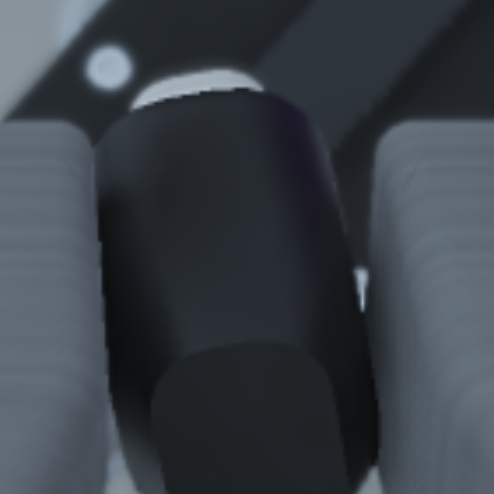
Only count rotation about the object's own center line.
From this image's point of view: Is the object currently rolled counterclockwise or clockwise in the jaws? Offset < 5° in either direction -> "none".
Counterclockwise

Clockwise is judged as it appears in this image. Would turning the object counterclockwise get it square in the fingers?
No

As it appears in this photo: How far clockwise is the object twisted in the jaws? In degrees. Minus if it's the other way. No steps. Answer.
-11
